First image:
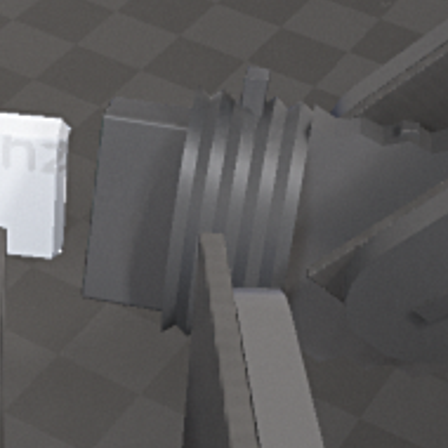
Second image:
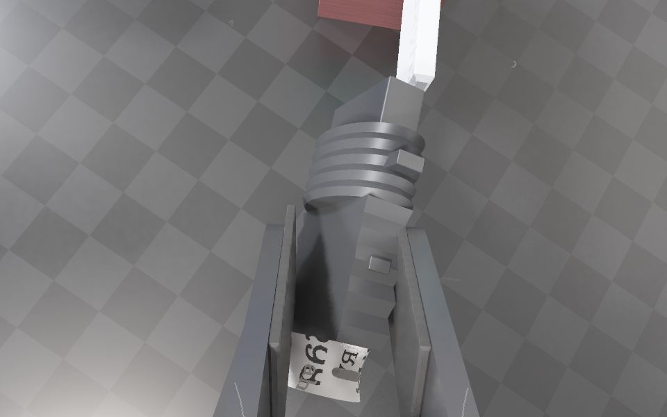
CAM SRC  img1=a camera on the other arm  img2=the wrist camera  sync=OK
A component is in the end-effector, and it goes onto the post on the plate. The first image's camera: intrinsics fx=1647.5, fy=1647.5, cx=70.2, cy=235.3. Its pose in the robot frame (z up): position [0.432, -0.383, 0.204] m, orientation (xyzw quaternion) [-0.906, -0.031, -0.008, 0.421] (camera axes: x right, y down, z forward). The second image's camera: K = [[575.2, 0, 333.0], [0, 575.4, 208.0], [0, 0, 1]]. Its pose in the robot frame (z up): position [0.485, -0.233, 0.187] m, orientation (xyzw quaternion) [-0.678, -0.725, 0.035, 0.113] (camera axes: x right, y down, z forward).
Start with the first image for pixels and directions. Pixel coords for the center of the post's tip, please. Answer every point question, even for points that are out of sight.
(65, 191)
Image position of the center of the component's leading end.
(97, 197)
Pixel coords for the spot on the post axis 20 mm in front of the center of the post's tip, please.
(207, 205)
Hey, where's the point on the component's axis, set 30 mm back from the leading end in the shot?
(321, 234)
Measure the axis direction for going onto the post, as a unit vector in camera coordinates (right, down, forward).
[-0.99, -0.10, 0.06]
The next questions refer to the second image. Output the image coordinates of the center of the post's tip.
(412, 99)
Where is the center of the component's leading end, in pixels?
(376, 100)
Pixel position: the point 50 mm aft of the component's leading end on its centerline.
(329, 320)
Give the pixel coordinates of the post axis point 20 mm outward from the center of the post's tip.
(405, 178)
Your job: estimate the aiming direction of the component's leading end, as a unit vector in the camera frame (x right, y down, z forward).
[0.21, -0.95, 0.23]
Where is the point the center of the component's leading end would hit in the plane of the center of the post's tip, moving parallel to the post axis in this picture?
(379, 80)
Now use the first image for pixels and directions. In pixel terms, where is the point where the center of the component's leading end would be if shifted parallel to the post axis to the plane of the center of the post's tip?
(59, 193)
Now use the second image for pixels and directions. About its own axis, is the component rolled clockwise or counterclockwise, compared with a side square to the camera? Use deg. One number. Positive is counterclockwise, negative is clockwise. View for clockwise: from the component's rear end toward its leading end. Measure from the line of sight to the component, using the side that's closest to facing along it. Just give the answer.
-26
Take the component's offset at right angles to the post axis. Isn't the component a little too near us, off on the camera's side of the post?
Yes
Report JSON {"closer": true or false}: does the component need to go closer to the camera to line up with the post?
{"closer": false}
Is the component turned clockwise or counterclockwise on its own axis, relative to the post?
clockwise
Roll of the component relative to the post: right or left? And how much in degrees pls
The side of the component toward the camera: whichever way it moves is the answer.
right, 20°
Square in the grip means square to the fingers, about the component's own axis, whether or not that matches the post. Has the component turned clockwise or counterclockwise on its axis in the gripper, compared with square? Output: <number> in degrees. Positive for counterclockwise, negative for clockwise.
-25
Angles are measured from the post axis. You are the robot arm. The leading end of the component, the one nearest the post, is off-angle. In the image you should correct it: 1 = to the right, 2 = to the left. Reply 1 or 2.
2
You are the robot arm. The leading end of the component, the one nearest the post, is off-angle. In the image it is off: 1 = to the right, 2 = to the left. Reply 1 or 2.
1
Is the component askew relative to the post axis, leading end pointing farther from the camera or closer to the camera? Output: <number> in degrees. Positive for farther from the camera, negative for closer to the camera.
1
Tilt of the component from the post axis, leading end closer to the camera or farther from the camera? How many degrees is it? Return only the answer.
farther, 1°
